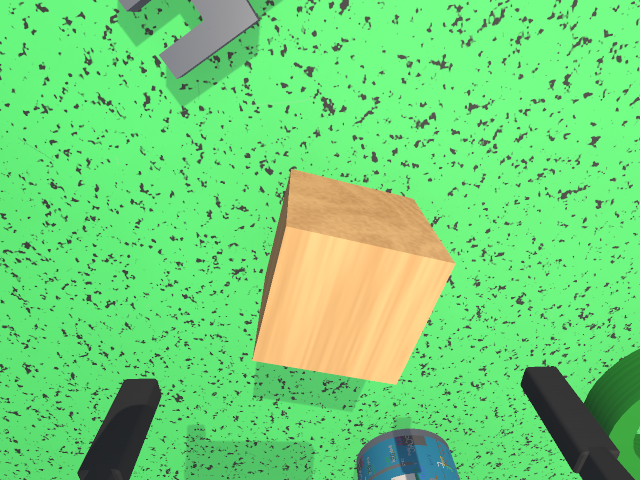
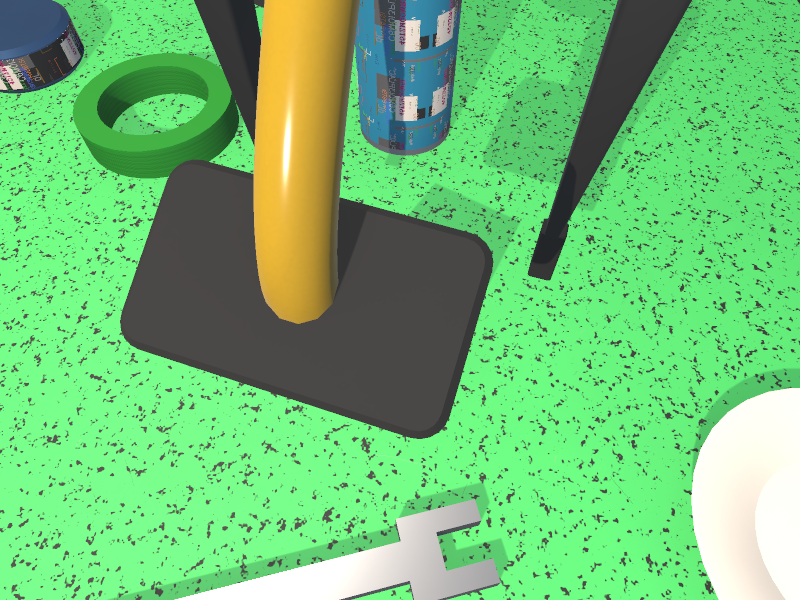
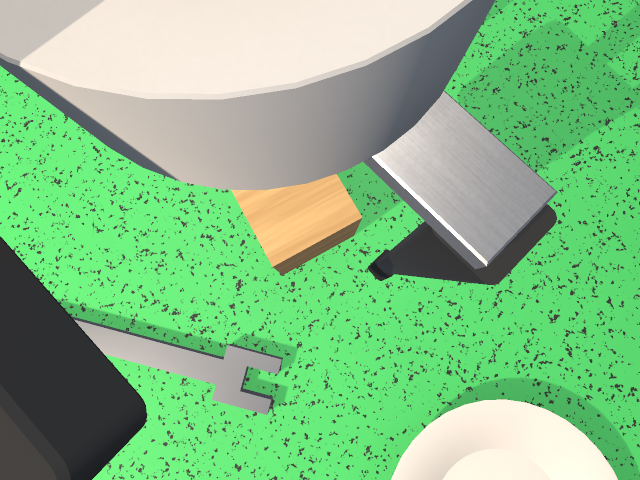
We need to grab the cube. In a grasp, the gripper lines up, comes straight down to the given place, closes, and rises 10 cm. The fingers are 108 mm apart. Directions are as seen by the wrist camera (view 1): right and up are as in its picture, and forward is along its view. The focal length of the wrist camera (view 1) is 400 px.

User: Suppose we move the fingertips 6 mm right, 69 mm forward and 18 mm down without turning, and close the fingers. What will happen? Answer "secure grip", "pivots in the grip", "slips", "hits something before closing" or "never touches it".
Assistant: never touches it

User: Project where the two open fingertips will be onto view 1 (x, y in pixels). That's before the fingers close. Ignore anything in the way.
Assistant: (232, 370) and (461, 363)

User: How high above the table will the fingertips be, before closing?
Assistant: 36 mm

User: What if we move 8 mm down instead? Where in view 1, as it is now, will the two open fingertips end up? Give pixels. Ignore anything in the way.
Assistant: (160, 416) and (521, 404)

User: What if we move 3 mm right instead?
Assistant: (169, 387) and (530, 376)
